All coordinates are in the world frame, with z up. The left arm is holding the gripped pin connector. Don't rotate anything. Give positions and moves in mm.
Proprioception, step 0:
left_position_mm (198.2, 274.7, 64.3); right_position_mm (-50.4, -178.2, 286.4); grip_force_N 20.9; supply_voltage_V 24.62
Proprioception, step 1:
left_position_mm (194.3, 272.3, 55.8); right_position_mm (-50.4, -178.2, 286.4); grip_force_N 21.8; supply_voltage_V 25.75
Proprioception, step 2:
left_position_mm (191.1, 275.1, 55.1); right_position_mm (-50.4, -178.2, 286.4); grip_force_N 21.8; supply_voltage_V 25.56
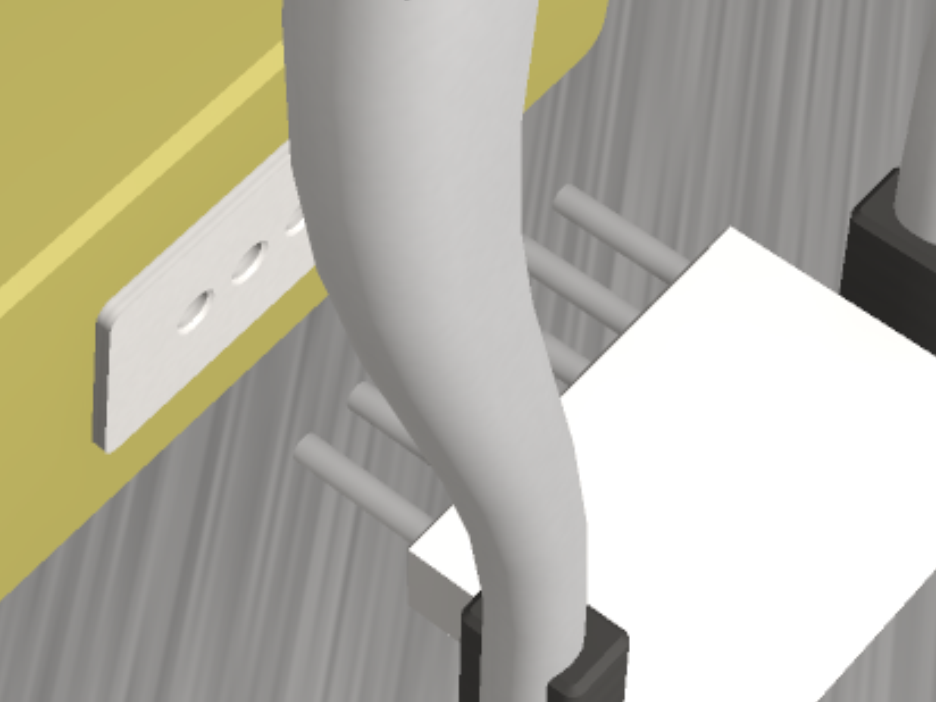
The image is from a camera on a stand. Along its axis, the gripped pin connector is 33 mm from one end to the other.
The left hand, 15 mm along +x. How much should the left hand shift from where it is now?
(15.0, 0.0, 0.0)

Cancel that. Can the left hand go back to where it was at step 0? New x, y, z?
(198.2, 274.7, 64.3)
